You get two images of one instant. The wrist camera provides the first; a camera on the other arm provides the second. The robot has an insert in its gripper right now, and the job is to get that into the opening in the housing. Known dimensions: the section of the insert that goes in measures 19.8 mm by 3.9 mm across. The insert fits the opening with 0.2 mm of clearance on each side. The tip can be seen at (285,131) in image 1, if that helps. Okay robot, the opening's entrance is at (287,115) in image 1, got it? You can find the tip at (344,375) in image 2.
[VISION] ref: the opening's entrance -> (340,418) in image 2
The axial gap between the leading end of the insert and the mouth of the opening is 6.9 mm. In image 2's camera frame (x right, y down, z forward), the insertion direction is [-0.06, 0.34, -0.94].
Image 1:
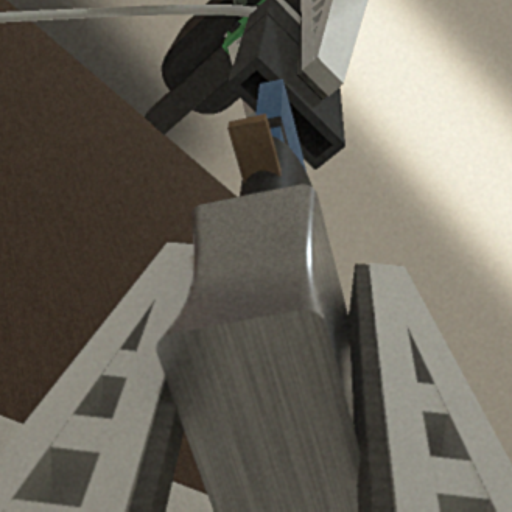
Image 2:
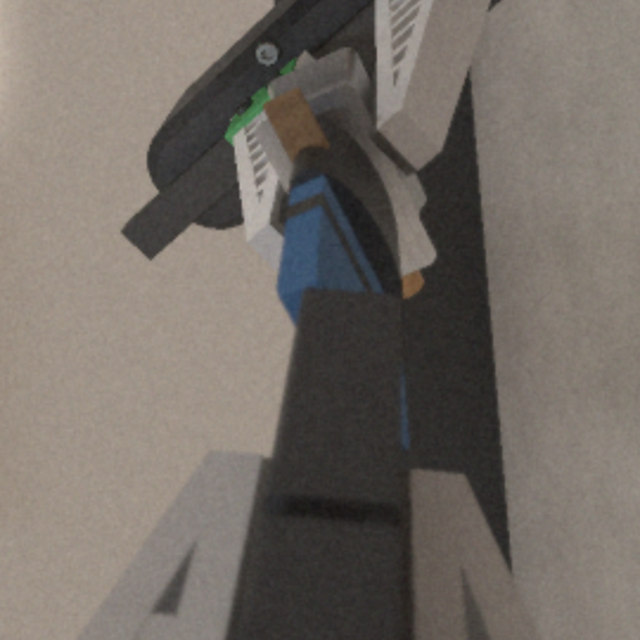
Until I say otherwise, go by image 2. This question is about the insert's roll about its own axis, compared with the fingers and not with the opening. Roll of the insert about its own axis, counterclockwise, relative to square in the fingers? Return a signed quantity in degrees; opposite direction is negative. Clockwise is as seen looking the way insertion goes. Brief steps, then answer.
Across its tip, its midline runs from (325,383) to (363,367)
Square in the fingers, that would run from (329,387) to (359,362)
So it's rolled about 18° counterclockwise
So: +18

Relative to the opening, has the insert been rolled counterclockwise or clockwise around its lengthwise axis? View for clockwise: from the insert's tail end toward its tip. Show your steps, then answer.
Across its tip, its midline runs from (325,383) to (363,367)
Matched to the opening, that would run from (323,373) to (365,376)
So it's rolled about 30° clockwise
So: clockwise

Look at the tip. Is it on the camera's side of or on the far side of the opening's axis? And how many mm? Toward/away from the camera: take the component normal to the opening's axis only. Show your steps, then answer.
Image 2: tip at (344,375), opening at (340,418)
Image 1: tip at (285,131), opening at (287,115)
Let g be the gap along the axis, d the offset away from image 2's camera, and s the offset to the right in image 2
s ≈ 0.0 mm
In image 2 it looks 3.8 mm out along the axis: 0.55 g - 0.84 d = 3.8
In image 1 it looks 2.9 mm out along the axis: 0.42 g + 0.6 d + 0.68 s = 2.9
Solving: g = 6.9 mm, d = 0.0 mm
So: 0.0 mm
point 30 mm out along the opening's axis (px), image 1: (278,204)
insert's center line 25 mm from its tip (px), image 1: (282,207)
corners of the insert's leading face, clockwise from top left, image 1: (261,84), (282,79), (308,177), (287,181)
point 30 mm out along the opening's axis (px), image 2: (354,266)
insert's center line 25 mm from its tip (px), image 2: (346,257)
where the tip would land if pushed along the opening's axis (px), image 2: (340,418)
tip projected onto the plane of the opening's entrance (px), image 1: (286,114)
